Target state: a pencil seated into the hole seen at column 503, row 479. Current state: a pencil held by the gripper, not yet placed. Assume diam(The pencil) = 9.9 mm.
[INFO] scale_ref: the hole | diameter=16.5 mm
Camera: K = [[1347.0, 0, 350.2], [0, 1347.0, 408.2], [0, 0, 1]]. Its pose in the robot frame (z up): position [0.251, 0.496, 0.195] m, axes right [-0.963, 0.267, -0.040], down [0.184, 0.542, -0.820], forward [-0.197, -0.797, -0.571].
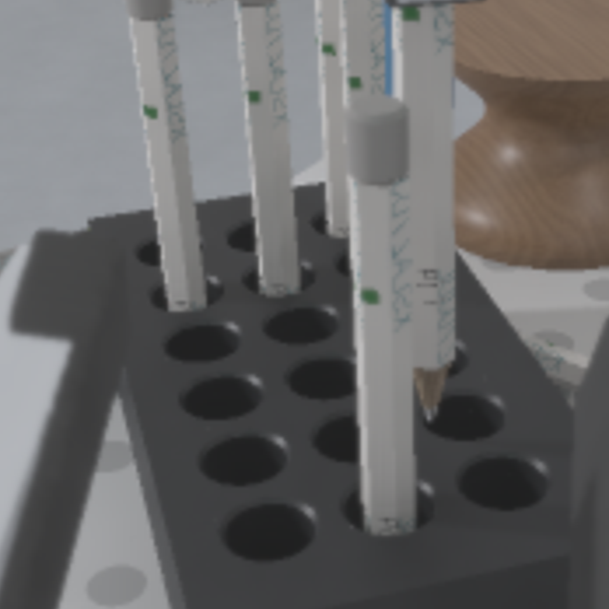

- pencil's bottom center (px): [430, 419]
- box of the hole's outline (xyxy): [460, 453, 547, 507]
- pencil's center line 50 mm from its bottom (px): [425, 193]
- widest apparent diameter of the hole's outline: 88 px
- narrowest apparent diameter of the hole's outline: 54 px
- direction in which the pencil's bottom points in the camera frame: [0.05, 0.79, 0.61]
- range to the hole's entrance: 25.7 cm
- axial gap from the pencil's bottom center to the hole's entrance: 4.5 mm
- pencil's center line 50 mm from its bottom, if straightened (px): [428, 186]
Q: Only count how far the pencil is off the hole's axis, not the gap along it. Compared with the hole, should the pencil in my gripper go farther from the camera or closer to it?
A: It should go closer to the camera.
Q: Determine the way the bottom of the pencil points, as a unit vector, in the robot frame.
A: [-0.03, -0.04, -1.00]
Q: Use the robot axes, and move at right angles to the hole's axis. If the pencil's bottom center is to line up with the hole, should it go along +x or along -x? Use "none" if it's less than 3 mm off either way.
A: -x
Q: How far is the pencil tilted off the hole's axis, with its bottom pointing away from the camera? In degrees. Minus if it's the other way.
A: 3
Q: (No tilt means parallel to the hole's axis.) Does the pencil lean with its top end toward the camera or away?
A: toward
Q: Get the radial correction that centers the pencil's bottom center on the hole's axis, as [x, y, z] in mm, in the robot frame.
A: [-8.9, 17.0, 0.0]
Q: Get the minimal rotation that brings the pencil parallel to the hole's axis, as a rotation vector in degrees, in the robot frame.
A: [3, -2, 0]
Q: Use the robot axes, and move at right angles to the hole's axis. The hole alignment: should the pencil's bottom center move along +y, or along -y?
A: +y
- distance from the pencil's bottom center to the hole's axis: 19.2 mm
